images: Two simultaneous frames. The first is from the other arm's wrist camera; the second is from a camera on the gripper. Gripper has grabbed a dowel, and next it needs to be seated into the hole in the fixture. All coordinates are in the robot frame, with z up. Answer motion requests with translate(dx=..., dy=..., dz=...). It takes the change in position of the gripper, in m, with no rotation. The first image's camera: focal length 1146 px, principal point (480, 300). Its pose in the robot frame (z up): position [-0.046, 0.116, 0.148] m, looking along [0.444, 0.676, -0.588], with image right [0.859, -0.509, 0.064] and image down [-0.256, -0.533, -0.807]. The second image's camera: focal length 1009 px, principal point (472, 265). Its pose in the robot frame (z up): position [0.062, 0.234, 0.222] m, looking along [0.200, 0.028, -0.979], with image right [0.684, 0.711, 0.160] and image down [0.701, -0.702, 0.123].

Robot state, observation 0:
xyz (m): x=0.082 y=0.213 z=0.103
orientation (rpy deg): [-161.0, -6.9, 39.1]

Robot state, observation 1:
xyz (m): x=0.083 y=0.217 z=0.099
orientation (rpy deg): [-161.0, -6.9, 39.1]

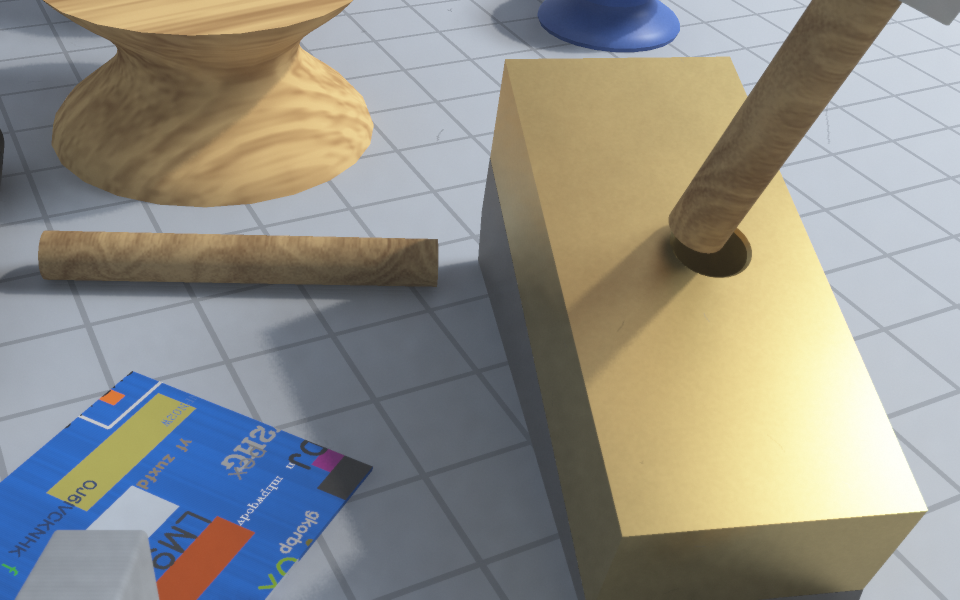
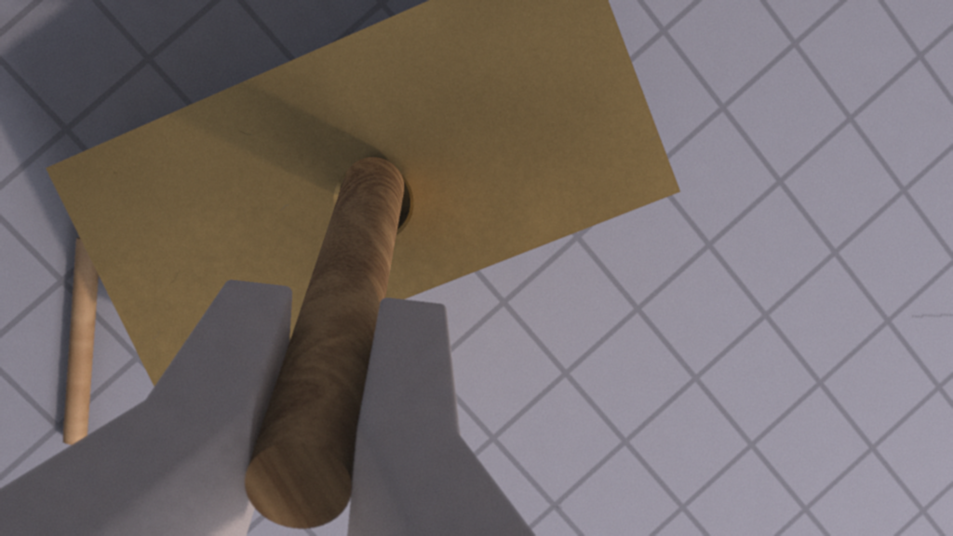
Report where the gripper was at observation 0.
x=0.082 y=0.213 z=0.103
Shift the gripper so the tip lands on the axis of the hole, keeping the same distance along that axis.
translate(dx=0.002, dy=-0.003, dz=0.000)
